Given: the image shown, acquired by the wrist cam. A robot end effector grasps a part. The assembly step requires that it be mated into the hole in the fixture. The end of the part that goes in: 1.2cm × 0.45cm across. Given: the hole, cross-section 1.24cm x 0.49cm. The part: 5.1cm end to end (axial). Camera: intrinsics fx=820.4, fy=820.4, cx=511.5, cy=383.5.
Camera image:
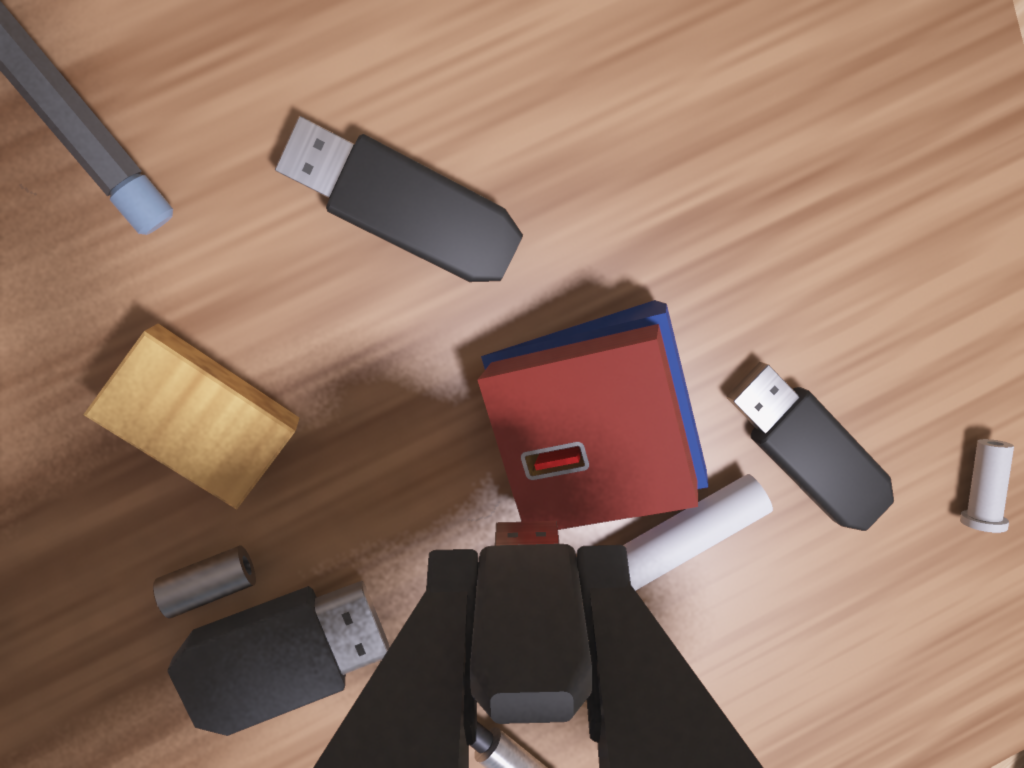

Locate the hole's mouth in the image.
(554, 461)

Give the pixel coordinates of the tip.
(526, 531)

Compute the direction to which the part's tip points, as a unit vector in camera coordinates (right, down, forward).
[0.00, -0.30, 0.96]

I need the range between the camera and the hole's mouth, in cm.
17.6 cm

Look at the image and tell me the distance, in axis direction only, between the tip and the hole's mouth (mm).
19.0

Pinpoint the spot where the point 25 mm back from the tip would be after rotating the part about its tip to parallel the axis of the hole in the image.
(499, 602)

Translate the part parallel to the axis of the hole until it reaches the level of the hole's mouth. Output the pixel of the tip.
(542, 489)

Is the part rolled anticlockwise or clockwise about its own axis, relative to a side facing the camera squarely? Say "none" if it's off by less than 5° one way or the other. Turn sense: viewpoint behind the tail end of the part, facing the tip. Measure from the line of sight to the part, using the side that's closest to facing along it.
none

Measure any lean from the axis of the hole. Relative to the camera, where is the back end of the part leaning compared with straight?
Toward the camera

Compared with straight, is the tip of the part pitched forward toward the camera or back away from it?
The tip is pitched back away from the camera.

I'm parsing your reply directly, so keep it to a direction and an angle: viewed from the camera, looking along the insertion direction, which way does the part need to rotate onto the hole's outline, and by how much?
counterclockwise 14.4°

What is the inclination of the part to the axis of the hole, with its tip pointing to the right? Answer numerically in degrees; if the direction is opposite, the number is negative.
-10.5

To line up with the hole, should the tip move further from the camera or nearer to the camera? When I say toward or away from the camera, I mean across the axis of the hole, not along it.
nearer
